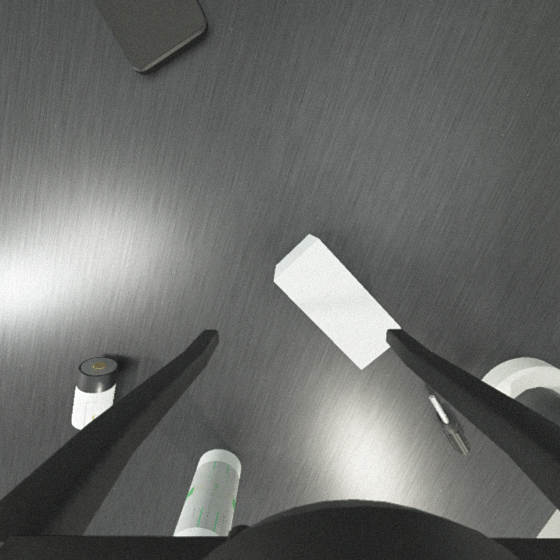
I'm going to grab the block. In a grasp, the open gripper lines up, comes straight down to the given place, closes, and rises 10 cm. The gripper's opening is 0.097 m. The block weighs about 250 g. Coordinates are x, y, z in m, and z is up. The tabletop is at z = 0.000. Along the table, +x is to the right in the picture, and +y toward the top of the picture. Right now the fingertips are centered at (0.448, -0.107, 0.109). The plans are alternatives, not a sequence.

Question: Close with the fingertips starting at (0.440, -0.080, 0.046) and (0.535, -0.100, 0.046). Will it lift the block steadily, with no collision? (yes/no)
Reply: no

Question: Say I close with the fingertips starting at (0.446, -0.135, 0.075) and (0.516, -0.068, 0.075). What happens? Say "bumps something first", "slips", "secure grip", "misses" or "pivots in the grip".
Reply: misses

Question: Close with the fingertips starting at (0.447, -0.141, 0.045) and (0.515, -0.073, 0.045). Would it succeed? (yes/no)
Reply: yes
